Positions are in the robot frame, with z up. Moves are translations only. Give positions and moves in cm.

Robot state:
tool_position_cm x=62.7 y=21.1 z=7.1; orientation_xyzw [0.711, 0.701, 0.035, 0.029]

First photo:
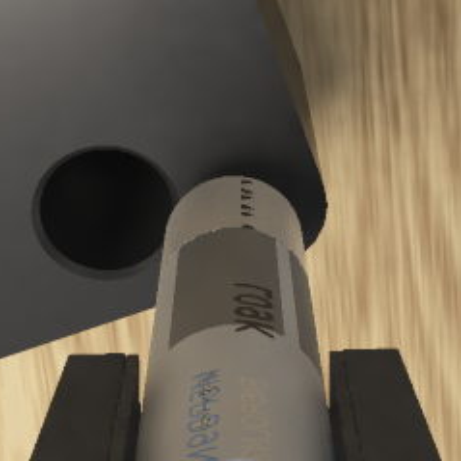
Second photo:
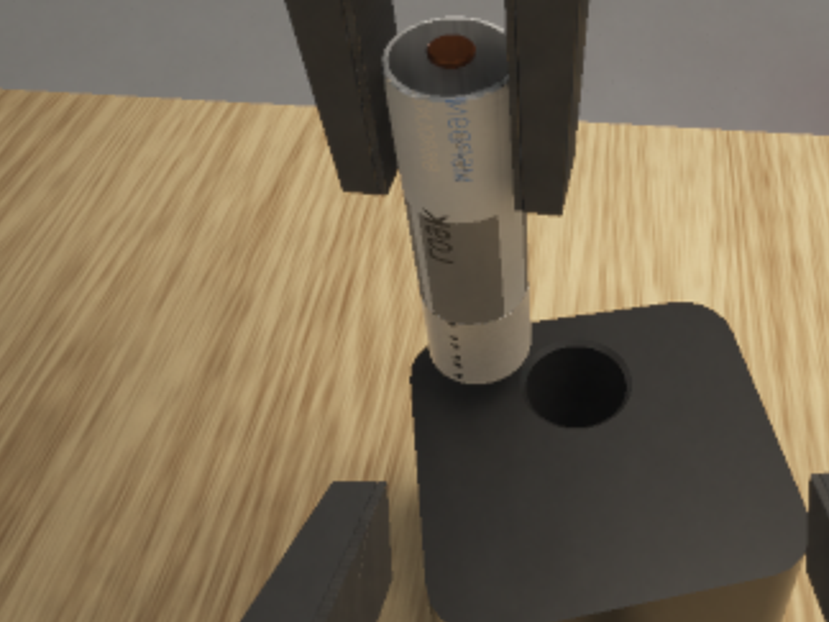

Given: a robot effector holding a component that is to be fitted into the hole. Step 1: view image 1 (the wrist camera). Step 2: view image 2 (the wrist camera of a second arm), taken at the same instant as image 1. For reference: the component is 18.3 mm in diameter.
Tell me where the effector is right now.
x=62.7 y=21.1 z=7.1
